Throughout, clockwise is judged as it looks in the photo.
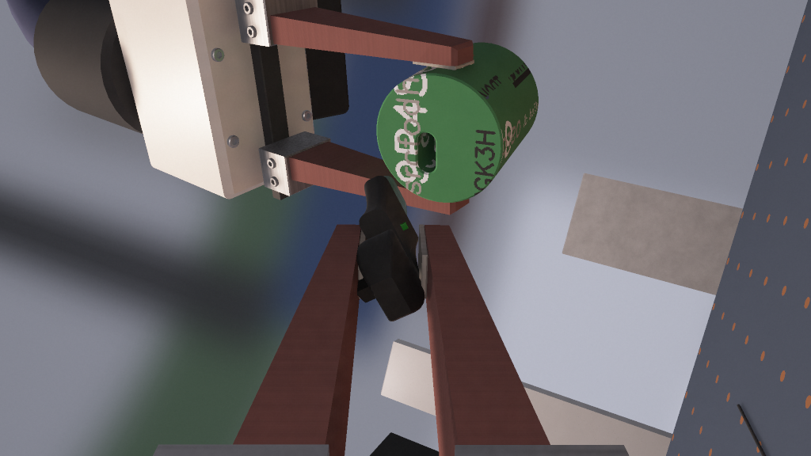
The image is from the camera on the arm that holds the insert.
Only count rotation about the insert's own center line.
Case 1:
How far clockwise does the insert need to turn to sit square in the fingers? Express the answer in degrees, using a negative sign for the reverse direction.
+27
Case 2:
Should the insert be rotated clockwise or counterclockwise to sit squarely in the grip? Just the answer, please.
Clockwise
